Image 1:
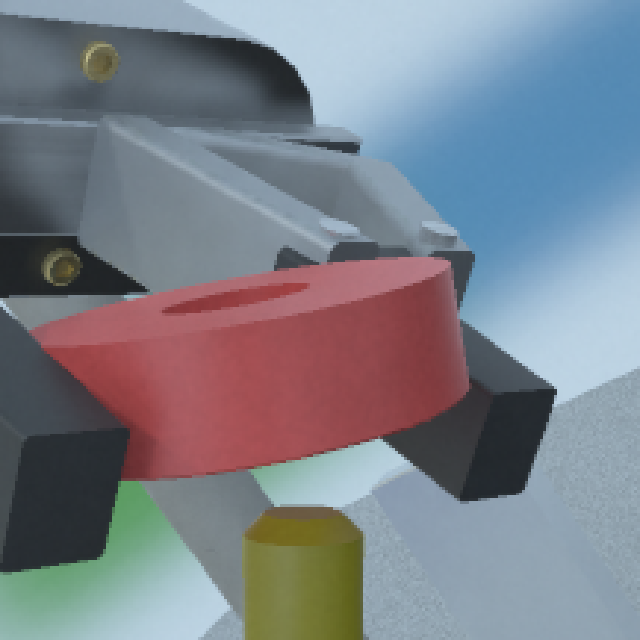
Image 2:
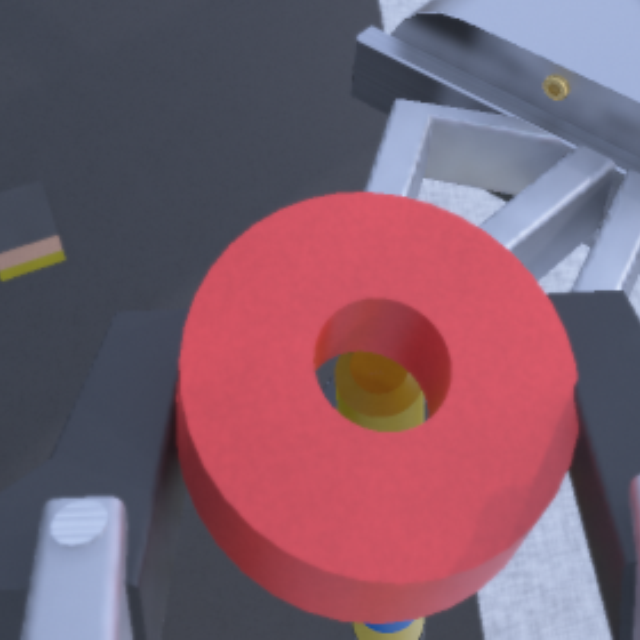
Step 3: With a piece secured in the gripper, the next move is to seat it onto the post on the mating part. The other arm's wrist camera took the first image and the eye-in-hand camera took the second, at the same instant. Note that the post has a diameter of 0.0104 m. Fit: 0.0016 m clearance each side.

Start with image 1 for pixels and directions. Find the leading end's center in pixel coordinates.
[257, 419]
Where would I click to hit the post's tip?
[303, 512]
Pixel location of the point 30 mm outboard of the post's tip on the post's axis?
[303, 157]
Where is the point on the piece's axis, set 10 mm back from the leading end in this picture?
[238, 311]
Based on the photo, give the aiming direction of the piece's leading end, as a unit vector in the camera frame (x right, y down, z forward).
[0.17, 0.97, 0.17]
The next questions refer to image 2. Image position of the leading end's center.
[364, 413]
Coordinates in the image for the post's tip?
[379, 365]
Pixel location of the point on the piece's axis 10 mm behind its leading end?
[380, 368]
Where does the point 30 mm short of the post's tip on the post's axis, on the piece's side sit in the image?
[373, 206]
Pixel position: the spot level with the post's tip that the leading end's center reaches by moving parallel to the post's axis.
[366, 444]
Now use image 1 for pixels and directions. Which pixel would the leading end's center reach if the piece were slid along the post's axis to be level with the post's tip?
[258, 495]
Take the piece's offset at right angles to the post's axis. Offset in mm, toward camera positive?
-8.2 mm
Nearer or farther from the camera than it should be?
farther
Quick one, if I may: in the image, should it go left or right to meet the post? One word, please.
right
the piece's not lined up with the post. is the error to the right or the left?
to the left
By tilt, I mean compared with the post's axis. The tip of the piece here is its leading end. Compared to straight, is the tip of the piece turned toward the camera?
No
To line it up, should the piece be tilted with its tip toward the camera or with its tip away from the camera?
Tilt it 4° with its tip toward the camera.
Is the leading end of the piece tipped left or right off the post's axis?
right
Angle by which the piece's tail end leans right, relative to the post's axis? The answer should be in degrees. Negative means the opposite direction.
-10
